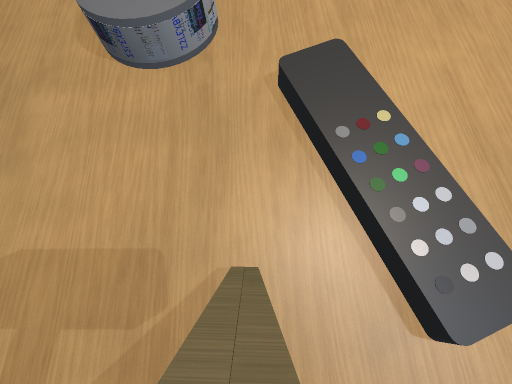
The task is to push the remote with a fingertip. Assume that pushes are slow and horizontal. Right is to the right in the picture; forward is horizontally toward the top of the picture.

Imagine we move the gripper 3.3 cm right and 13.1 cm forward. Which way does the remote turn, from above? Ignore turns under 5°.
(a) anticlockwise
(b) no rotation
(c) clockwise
c

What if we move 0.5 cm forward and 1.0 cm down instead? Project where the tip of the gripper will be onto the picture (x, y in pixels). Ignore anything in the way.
(247, 266)

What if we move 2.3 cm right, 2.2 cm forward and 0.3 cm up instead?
(296, 223)

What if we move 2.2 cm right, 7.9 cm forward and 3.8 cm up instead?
(294, 68)

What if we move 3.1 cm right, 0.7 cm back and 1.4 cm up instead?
(324, 288)

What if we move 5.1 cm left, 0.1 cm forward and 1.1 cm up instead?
(120, 269)
